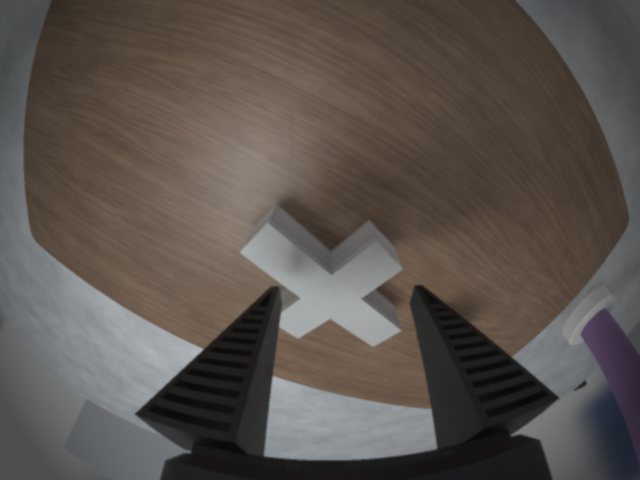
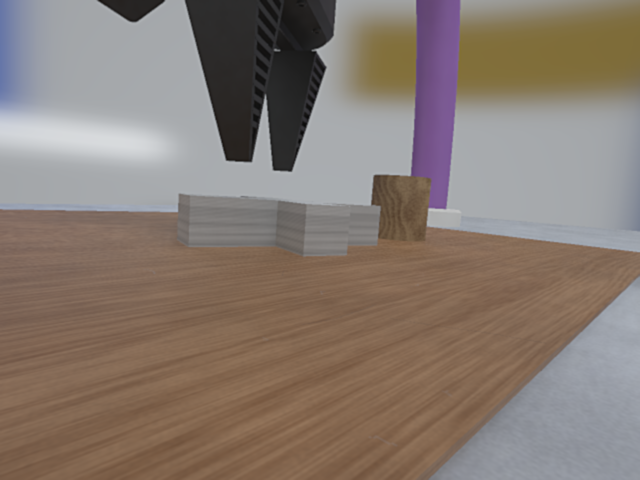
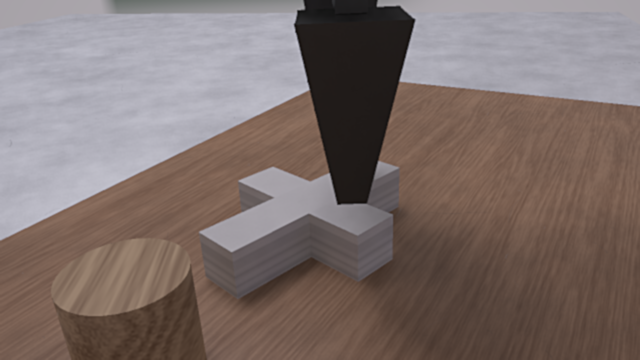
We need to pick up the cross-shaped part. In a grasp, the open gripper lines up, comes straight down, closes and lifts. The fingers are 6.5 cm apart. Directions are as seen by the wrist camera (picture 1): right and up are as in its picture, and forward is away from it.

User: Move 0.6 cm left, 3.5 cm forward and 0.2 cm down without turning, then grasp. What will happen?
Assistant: It's held firmly, and lifts cleanly.

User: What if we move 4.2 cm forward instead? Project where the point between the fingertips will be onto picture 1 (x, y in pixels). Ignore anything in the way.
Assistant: (340, 282)

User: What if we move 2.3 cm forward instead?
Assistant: (343, 287)
